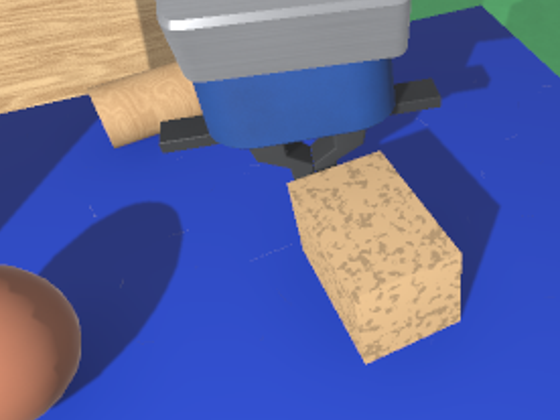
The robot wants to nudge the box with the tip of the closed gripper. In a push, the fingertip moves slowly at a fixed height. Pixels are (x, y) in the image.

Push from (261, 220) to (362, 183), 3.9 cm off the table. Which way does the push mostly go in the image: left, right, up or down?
right

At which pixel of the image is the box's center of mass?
(373, 251)

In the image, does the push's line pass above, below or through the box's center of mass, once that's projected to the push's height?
Above it

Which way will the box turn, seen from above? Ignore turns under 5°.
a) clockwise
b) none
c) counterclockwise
a
